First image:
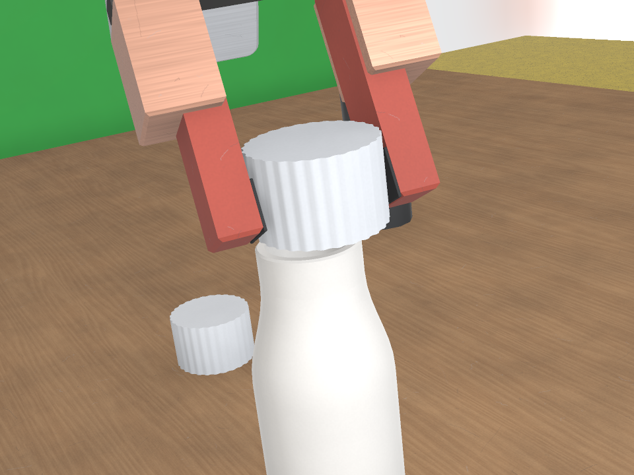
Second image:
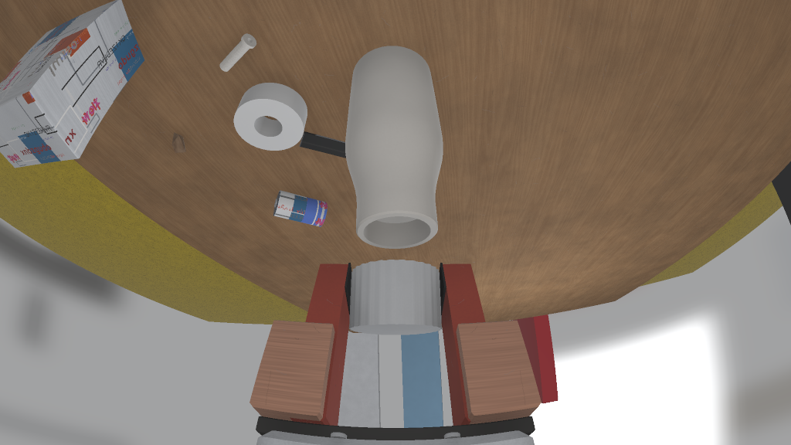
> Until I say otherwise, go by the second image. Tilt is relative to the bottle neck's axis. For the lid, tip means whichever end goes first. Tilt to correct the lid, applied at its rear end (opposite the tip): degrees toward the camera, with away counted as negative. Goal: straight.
2°
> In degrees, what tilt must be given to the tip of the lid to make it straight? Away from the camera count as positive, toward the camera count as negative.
+2°
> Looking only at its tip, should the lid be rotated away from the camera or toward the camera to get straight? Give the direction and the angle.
Away from the camera, 2°
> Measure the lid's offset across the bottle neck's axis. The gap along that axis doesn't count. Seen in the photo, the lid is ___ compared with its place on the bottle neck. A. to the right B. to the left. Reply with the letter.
B
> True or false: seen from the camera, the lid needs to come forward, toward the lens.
True
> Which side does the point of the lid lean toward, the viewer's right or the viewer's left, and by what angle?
The viewer's right, 2°
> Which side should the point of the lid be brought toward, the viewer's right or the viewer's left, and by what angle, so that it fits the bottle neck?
The viewer's left, 2°
